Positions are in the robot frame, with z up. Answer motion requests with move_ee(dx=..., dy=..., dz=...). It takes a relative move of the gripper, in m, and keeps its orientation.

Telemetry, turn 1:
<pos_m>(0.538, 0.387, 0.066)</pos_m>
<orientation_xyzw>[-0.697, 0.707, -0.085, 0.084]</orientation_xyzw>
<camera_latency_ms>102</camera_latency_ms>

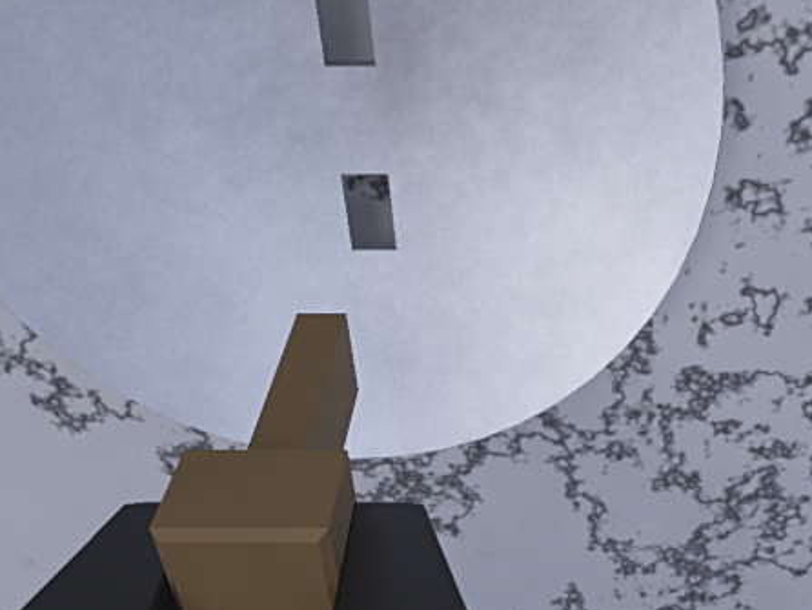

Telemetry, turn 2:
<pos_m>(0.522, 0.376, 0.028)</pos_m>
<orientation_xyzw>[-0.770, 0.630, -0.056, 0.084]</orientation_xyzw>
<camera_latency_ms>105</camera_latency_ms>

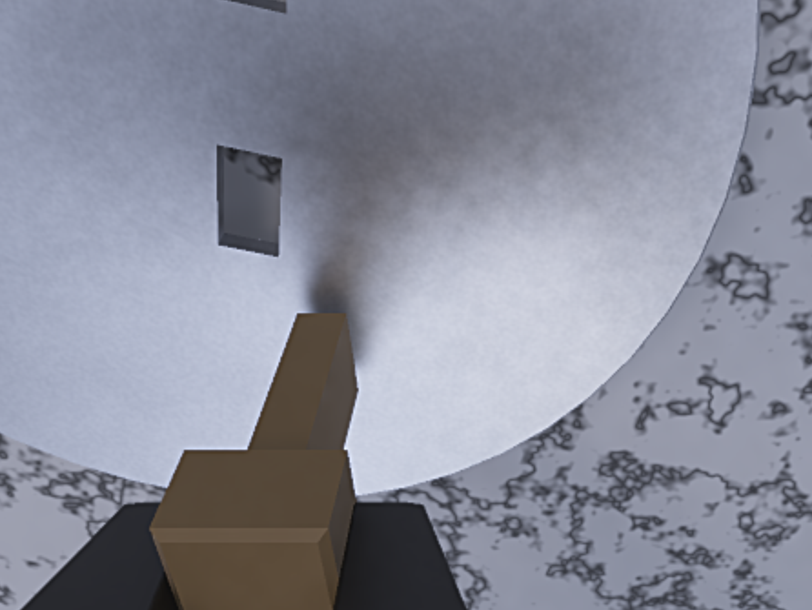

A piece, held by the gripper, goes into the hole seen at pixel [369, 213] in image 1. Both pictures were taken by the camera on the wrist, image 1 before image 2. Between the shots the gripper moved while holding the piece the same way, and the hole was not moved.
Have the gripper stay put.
move_ee(dx=0.000, dy=0.000, dz=0.000)
